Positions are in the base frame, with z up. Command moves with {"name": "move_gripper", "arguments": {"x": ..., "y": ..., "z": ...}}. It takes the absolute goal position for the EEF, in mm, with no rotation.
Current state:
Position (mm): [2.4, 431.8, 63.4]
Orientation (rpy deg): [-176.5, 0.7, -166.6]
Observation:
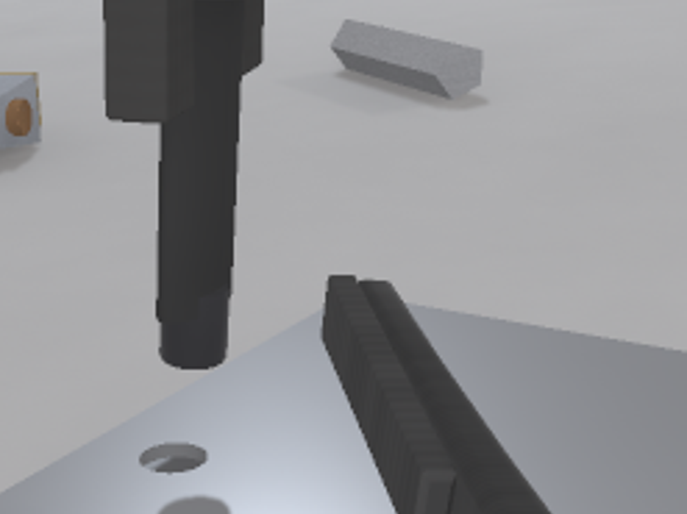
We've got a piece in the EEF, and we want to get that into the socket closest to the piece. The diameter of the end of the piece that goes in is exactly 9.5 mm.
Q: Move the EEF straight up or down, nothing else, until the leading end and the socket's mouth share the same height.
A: {"name": "move_gripper", "arguments": {"x": 2.4, "y": 431.8, "z": 48.2}}

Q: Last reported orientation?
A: [-176.5, 0.7, -166.6]
